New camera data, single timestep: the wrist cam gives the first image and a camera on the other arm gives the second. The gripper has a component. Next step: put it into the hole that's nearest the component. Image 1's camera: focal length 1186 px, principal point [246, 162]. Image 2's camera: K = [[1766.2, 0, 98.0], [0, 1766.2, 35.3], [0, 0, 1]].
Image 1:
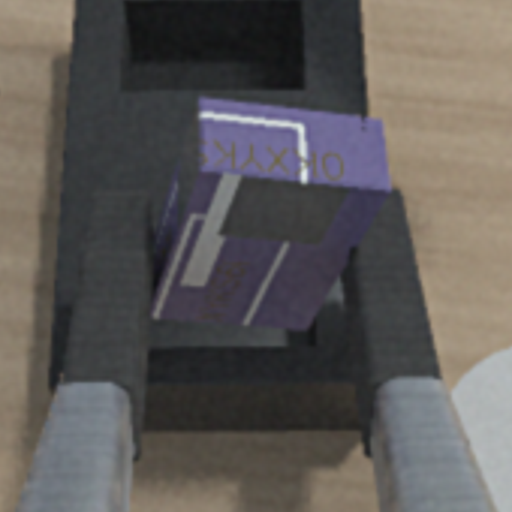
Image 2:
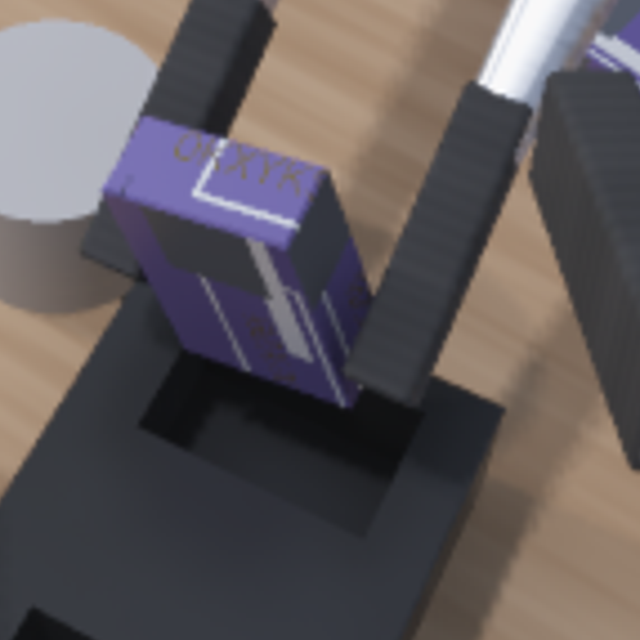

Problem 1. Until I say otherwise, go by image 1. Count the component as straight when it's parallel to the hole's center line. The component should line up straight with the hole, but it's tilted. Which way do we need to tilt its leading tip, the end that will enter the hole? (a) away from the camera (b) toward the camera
a
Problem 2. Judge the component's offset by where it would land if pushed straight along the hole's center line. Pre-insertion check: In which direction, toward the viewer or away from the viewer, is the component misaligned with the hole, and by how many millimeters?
Toward the viewer, 4.5 mm
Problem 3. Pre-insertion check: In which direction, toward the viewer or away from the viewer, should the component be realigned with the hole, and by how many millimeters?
Away from the viewer, 4.5 mm
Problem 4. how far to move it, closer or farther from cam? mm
farther, 4.5 mm
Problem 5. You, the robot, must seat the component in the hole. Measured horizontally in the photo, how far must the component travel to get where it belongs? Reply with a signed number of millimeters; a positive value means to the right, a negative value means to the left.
-1.9 mm
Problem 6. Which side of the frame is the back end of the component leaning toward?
Right
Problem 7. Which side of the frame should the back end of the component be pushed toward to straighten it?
Left
